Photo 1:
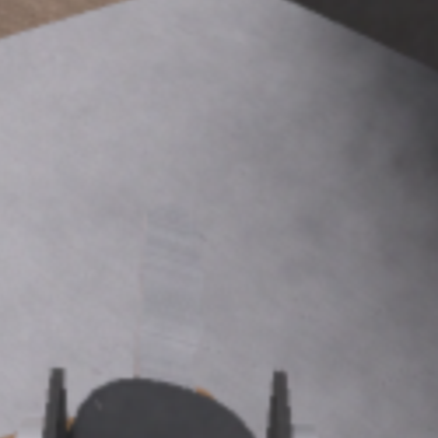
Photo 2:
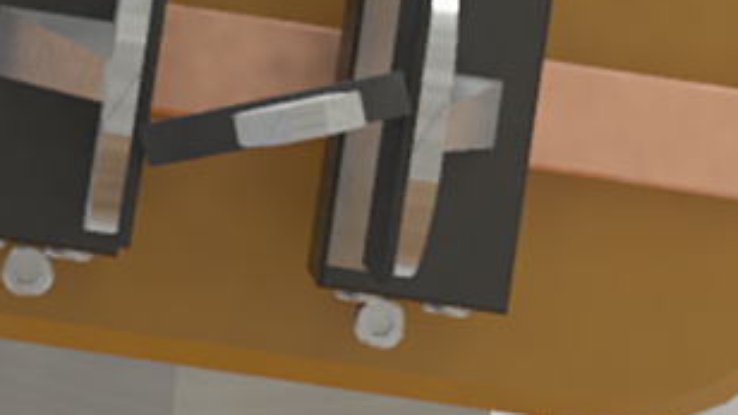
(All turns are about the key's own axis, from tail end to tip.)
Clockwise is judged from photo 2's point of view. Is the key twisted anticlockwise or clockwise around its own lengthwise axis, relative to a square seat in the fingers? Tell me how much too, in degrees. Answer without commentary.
Anticlockwise, 20 deg
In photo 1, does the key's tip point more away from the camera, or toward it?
Away
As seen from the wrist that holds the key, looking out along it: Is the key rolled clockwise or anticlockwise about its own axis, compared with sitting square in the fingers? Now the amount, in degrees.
Clockwise, 20 deg
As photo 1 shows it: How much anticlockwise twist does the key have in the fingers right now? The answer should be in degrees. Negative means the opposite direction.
-20
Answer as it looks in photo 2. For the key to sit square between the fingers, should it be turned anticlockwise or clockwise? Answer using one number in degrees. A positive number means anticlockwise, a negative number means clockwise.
-20
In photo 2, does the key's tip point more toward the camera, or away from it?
Toward
